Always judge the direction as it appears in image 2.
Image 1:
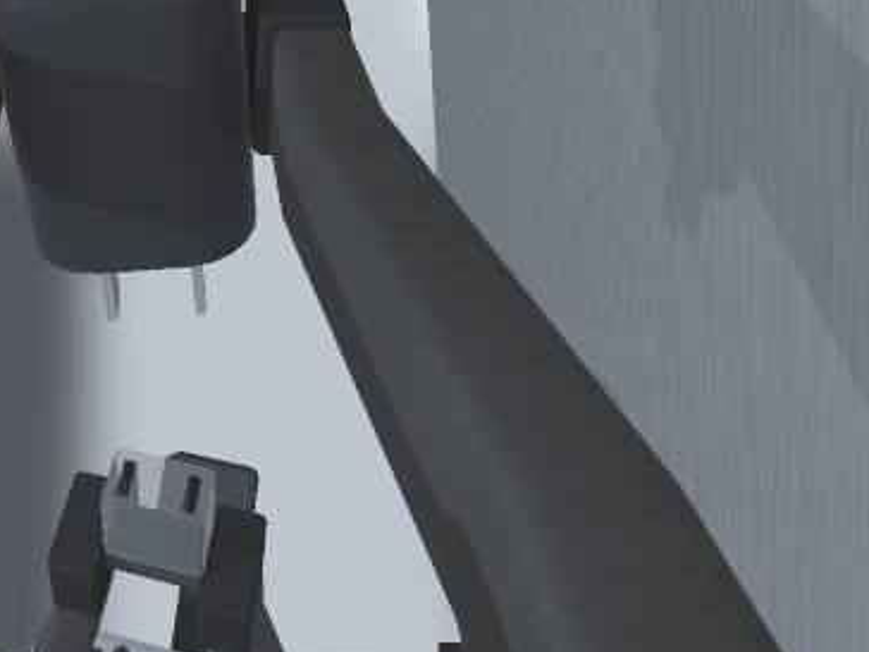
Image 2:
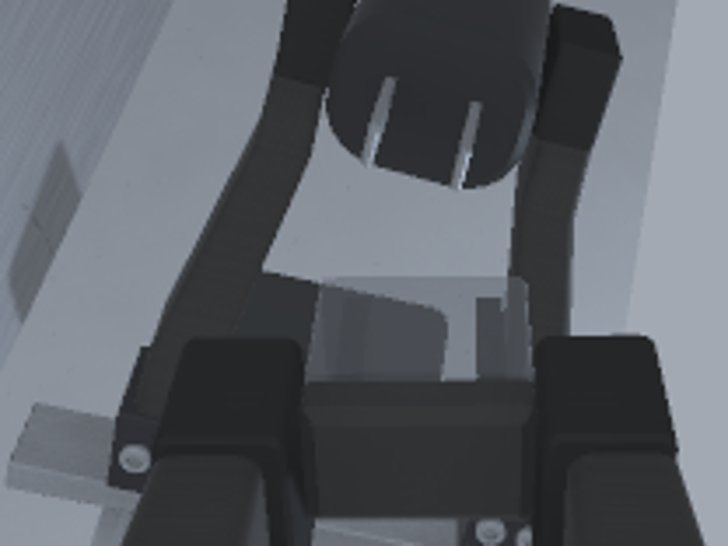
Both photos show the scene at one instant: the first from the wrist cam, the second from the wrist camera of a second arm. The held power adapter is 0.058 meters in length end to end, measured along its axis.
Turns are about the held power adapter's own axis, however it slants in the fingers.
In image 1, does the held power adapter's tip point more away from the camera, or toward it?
away

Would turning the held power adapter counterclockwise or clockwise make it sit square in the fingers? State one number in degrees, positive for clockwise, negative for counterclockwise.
0

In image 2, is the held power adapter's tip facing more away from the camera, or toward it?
toward
